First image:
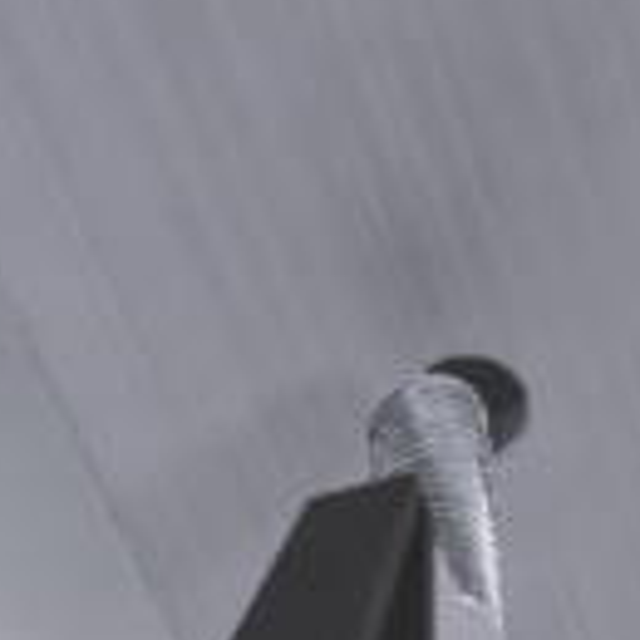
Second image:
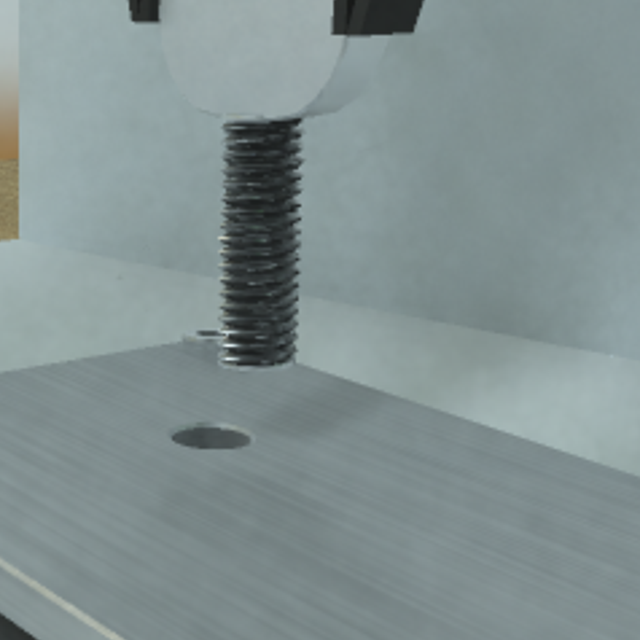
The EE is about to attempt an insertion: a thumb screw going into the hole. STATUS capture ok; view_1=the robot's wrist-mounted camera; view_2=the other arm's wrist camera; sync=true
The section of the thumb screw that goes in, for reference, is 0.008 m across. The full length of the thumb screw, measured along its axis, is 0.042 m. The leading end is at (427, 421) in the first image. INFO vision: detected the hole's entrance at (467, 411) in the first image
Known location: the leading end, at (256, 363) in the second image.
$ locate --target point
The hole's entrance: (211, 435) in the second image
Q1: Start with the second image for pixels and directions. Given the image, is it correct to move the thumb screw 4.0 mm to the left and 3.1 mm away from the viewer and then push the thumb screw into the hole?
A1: Not yet. Tilt the thumb screw's rear end 3° to the right, pivoting on its leading end. Then make that move, and push it straight in.
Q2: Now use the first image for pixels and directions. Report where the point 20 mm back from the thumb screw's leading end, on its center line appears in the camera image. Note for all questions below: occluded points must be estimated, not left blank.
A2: (435, 605)
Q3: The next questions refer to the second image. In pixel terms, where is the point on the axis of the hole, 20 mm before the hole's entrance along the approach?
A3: (224, 242)
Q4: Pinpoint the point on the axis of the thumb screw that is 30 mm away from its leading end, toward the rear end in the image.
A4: (265, 40)
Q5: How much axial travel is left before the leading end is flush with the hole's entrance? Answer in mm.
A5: 8.8 mm
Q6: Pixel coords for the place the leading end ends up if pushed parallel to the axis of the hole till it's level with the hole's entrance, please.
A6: (250, 446)
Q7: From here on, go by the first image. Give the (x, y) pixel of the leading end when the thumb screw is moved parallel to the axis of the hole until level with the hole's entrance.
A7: (430, 355)
